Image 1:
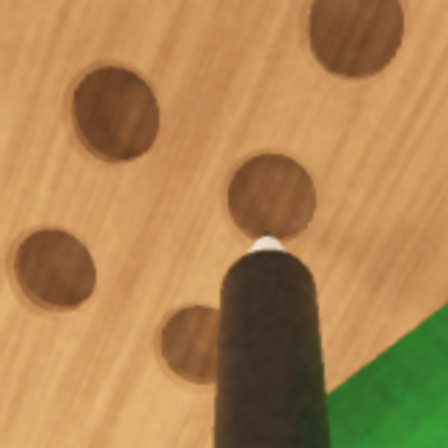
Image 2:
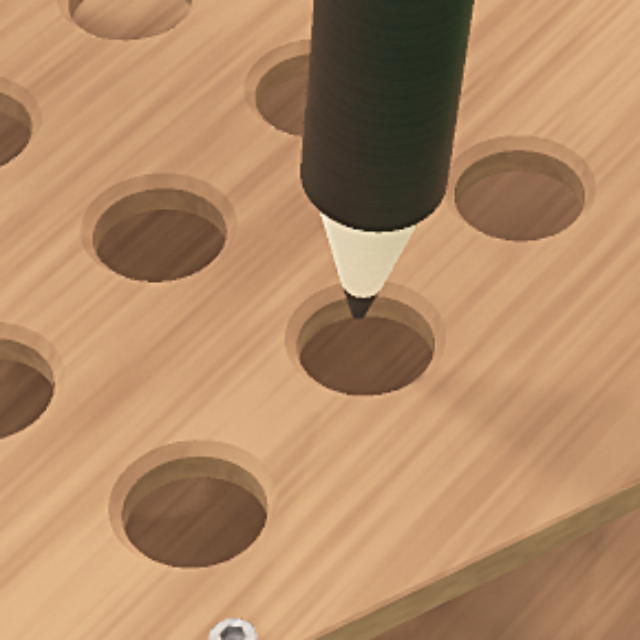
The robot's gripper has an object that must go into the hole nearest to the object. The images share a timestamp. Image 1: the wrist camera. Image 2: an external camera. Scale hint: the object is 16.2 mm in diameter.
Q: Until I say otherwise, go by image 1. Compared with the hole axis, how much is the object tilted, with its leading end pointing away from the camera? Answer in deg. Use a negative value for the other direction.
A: -2.8
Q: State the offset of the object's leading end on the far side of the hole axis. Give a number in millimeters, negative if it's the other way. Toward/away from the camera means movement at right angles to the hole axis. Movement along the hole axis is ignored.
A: 3.6
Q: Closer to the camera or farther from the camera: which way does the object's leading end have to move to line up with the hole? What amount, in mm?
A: 3.6 mm closer
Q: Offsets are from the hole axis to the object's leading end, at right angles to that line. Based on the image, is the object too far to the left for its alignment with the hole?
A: No
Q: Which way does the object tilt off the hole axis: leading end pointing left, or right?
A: left
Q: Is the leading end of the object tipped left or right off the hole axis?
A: left
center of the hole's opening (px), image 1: [271, 202]
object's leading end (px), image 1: [266, 236]
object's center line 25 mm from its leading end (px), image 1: [268, 295]
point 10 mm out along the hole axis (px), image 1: [265, 217]
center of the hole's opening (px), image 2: [365, 337]
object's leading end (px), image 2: [358, 313]
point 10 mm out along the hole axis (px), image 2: [363, 278]
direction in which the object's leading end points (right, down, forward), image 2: [-0.12, 0.58, 0.81]
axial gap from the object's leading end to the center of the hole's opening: 8.0 mm
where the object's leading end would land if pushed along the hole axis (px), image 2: [360, 360]
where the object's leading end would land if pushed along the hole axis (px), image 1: [271, 223]
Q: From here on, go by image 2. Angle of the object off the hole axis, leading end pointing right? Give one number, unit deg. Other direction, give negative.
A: -5.3
